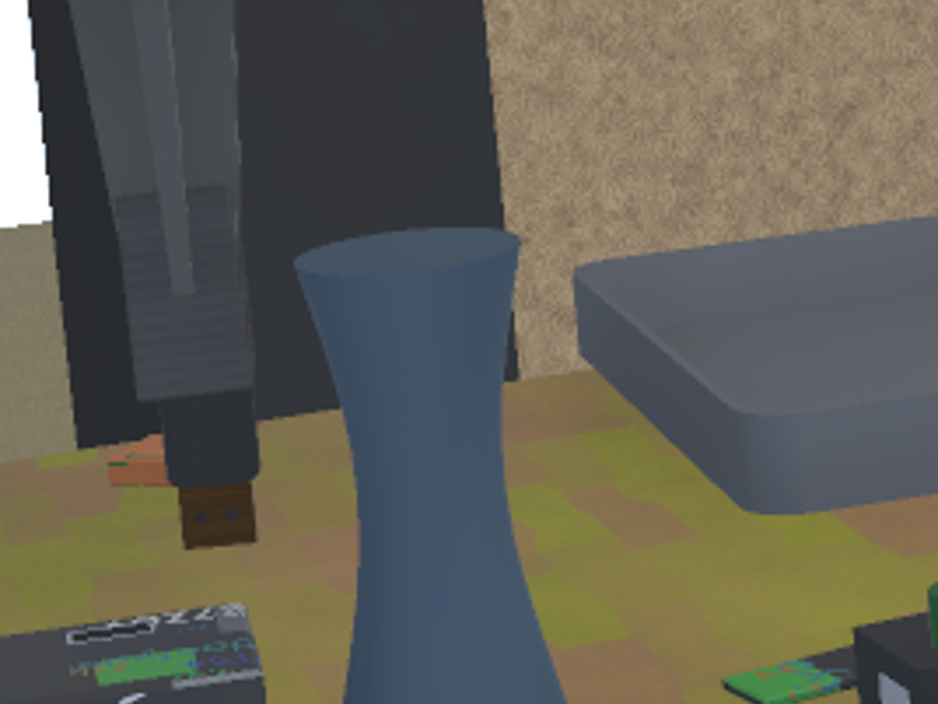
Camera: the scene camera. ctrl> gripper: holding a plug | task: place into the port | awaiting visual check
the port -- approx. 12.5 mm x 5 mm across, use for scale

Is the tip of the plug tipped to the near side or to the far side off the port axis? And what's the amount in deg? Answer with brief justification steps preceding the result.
If it were straight, the plug would be seen about 75° from end-on
It's seen about 64° from end-on
Its top leans 75 - 64 = 11° to the near side, so its tip points to the far side
So: far side, 11°
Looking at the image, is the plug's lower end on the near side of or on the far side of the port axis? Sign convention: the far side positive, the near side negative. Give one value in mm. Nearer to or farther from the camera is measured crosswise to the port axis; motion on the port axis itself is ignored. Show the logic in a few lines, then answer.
Tip at [220, 541], port at [110, 632]
Gap along the axis ≈ 9.2 mm
Pushed straight in, it lands at [226, 595]
Its miss has a component of 21.0 px to the far side
Scale that way ≈ 1.77 px/mm
Offset = 21.0 / 1.77 = 11.9 mm
So: 11.9
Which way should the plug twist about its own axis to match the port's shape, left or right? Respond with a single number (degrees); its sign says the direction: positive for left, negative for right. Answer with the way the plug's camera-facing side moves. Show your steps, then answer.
Across its tip, its midline runs from [184, 544] to [257, 537]
Matched to the port, that would run from [184, 546] to [256, 536]
So it's rolled about 6° left
So: -6
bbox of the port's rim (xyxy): [71, 622, 150, 642]
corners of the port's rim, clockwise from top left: [71, 633], [149, 622], [150, 631], [72, 642]
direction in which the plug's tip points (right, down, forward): [0.06, 0.96, 0.28]
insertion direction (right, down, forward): [0.09, 0.99, 0.11]
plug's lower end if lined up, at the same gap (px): [104, 577]
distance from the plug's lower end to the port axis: 22.6 mm
